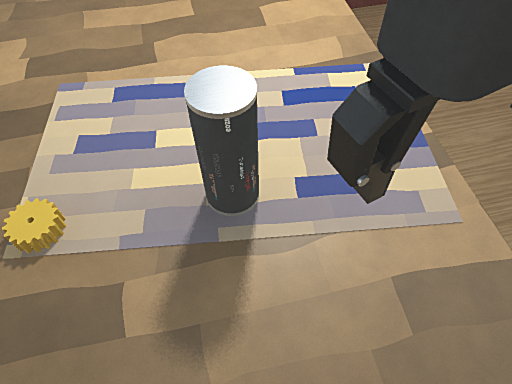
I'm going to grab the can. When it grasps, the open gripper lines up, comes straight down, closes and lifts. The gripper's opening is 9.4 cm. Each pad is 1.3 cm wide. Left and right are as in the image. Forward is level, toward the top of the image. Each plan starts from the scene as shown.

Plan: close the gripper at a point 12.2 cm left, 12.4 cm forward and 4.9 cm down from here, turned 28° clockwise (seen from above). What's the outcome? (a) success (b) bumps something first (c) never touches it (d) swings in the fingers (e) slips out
e

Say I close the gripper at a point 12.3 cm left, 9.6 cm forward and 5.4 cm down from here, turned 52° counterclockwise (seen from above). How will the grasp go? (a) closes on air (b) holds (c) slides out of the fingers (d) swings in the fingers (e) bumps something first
b

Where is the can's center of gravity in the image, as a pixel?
[227, 149]
